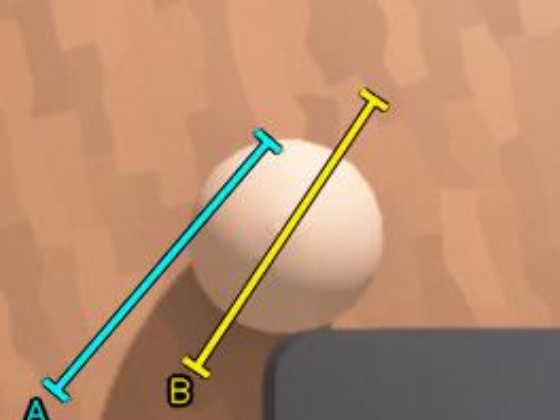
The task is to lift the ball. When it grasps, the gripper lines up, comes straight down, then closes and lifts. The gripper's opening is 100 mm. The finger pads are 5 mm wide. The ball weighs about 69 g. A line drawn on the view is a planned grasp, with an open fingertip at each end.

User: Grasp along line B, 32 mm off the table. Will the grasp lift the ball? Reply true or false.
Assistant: true
